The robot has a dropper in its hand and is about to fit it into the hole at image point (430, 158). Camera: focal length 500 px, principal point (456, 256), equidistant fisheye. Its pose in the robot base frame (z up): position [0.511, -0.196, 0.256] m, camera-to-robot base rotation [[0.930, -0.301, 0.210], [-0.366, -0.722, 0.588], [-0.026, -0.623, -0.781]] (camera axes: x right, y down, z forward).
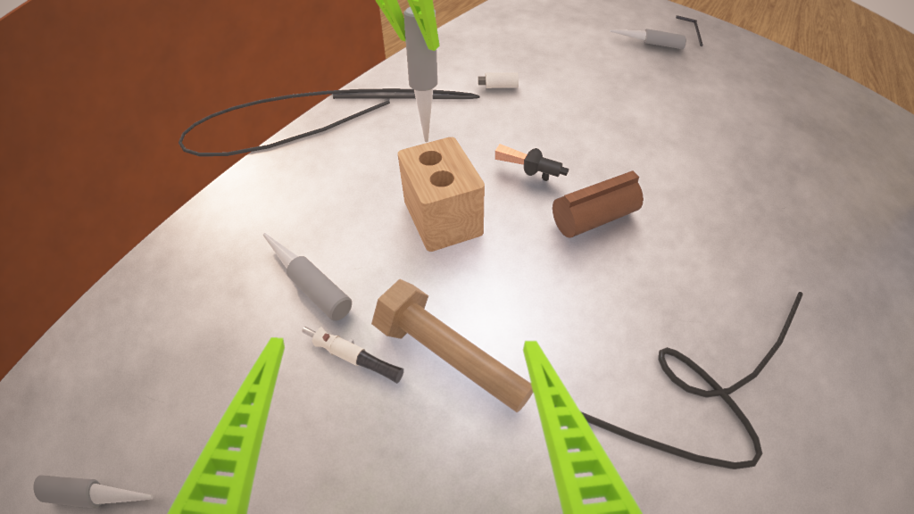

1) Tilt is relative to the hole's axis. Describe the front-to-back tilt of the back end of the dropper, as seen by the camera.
Leaning away from the camera

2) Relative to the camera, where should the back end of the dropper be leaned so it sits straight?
Toward the camera

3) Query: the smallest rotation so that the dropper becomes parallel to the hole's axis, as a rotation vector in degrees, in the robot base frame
[2, -2, 0]

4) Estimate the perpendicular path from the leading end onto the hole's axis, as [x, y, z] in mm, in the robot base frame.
[-0.6, -7.2, 0.0]

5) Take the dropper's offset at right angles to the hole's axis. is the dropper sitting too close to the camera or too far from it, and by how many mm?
too far from the camera, 7.1 mm

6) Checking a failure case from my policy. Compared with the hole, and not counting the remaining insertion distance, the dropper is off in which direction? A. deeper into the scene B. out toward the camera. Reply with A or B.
A

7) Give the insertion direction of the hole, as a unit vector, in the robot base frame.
[0.00, 0.00, -1.00]

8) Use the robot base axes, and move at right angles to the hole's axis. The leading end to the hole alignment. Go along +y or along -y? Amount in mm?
-y, 7.2 mm

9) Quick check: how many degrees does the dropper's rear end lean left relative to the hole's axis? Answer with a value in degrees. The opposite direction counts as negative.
-1

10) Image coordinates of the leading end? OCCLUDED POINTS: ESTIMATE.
(426, 141)

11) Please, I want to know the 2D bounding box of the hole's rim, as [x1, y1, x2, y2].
[418, 150, 442, 165]

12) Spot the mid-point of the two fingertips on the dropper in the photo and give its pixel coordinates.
(419, 42)

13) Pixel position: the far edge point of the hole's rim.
(429, 150)

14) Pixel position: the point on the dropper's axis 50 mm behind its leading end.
(422, 62)

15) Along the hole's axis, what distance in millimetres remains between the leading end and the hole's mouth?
7.0 mm

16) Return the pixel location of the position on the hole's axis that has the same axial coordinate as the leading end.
(429, 148)

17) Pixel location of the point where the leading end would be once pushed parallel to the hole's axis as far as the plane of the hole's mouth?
(427, 150)

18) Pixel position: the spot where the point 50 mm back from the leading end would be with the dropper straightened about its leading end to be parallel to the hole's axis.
(420, 65)
